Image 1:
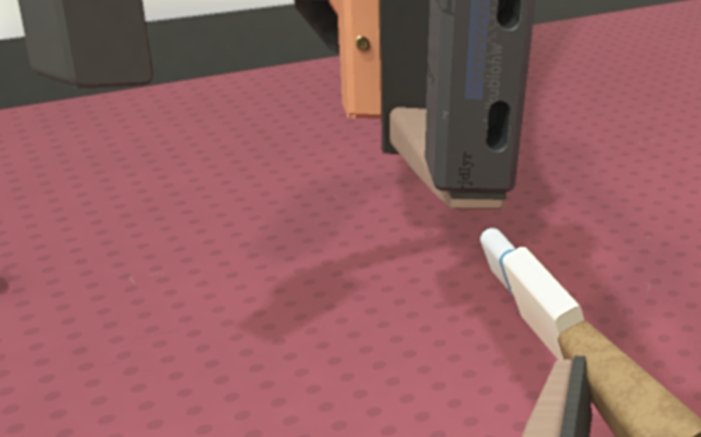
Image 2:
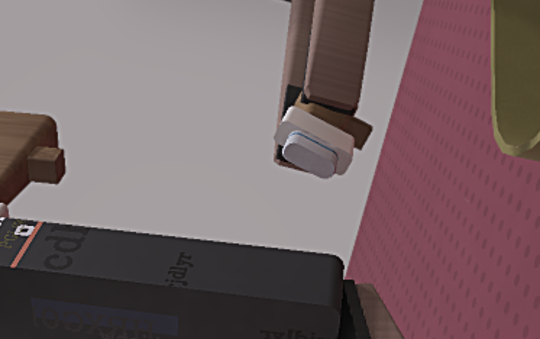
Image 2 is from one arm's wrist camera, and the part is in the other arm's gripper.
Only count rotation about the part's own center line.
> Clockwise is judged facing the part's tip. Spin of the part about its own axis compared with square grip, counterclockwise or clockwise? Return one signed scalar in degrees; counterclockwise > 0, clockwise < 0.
-4

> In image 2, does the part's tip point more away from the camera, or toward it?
Toward

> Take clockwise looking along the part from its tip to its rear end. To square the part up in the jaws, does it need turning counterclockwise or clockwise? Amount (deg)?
4 deg counterclockwise

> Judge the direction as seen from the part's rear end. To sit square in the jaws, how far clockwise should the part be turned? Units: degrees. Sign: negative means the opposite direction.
+4
